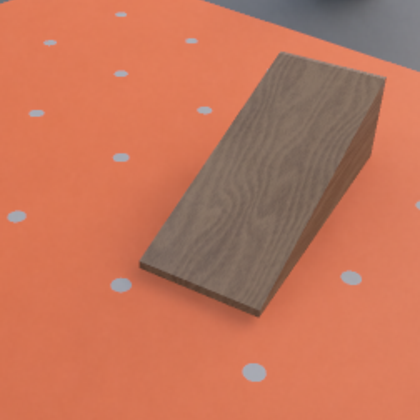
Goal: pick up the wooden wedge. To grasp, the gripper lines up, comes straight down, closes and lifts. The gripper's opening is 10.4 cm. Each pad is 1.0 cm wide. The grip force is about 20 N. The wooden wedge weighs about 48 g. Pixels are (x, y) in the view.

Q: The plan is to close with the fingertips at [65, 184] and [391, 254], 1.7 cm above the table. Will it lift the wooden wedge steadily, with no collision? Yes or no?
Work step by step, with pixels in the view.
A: Way in: clear.
Between the pads: nothing. They close 0.6 cm short of it.
Answer: No
